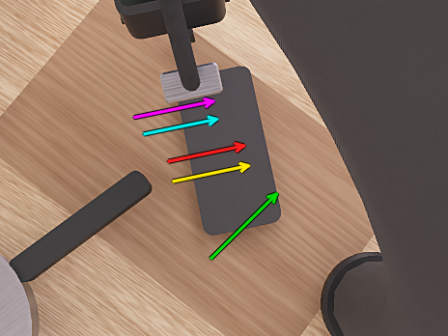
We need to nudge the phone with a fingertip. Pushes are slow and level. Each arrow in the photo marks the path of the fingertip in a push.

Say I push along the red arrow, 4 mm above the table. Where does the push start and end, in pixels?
From [168, 161] to [243, 145]

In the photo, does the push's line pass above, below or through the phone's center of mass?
Through it

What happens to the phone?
It slides along with almost no turn.
